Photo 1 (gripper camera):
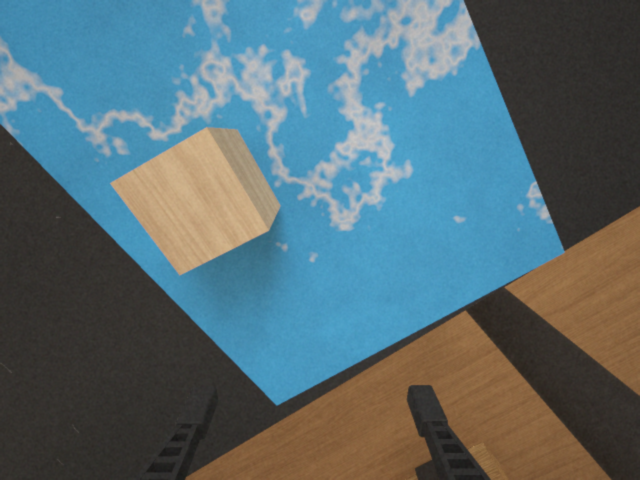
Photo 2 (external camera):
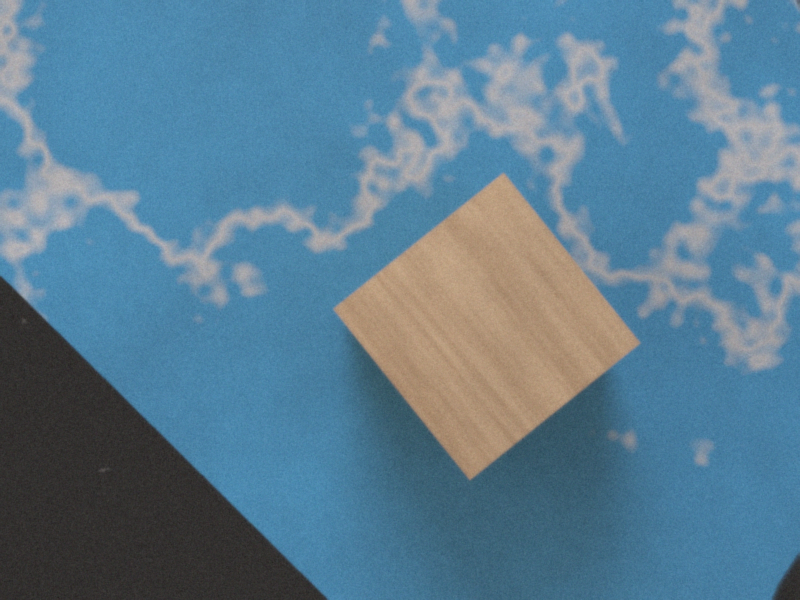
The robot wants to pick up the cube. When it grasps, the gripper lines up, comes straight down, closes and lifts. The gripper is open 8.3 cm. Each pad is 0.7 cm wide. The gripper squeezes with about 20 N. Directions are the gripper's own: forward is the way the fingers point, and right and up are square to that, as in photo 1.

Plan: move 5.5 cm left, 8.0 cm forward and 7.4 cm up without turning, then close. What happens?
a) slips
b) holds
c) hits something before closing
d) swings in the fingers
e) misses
b

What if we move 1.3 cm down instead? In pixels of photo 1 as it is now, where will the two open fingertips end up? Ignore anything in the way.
(221, 416) and (403, 414)
